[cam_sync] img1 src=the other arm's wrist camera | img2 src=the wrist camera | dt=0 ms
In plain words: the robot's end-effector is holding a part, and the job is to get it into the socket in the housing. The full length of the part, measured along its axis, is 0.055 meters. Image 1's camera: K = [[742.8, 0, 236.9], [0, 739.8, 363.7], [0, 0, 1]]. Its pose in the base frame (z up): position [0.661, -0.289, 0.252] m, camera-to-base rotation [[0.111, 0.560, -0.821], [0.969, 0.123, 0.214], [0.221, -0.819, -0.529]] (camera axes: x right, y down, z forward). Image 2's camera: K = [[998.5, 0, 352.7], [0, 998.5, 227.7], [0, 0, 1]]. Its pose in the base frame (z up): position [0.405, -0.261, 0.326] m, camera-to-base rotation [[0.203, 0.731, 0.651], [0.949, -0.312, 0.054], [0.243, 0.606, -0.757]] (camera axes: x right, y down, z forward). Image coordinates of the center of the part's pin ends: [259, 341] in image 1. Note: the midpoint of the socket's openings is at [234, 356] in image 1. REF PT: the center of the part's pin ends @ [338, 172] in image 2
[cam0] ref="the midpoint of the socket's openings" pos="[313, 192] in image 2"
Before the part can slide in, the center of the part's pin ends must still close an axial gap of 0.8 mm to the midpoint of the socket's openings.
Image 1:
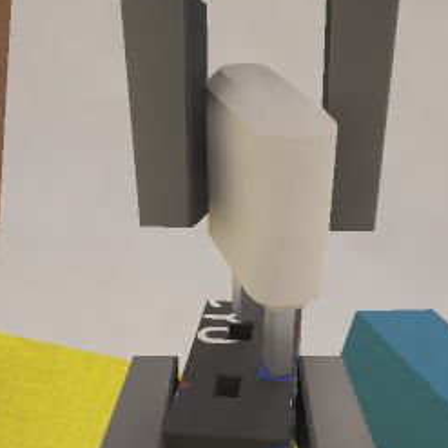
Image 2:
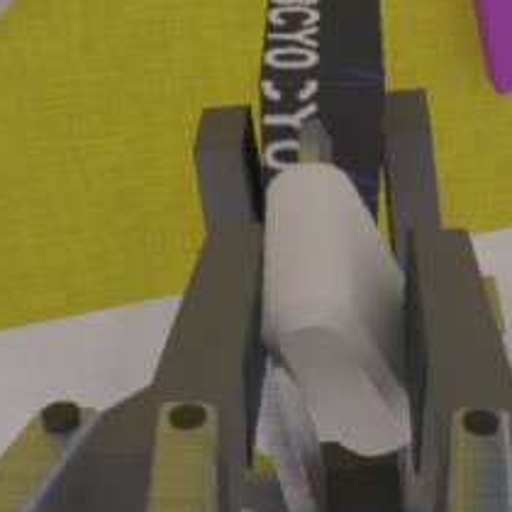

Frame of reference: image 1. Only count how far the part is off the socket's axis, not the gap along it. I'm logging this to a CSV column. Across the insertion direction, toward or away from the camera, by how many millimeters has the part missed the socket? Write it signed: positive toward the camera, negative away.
-5.2

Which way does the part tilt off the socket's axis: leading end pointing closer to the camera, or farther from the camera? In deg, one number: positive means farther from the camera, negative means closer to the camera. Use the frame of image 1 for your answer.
3

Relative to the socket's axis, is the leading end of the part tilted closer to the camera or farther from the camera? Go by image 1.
farther

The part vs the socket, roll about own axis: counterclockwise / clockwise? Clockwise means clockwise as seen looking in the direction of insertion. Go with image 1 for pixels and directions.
counterclockwise

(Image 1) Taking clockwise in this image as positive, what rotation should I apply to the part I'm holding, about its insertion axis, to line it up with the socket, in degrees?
+24°

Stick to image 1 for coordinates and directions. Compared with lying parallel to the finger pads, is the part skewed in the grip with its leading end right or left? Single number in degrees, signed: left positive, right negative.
2

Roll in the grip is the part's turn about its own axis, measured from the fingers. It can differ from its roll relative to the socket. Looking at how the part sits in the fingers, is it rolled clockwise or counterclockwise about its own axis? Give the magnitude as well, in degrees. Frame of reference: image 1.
counterclockwise, 24°

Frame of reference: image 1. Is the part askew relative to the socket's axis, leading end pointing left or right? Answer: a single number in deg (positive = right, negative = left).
-1

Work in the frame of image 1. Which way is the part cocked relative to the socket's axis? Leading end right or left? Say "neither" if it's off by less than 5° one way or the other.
neither
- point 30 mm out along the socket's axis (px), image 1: [232, 227]
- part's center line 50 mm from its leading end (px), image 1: [265, 114]
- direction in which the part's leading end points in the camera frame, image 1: [0.00, 0.81, 0.58]
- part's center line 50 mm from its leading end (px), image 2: [344, 370]
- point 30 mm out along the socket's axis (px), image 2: [310, 296]
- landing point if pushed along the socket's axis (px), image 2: [338, 170]
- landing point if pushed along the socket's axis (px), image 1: [259, 344]
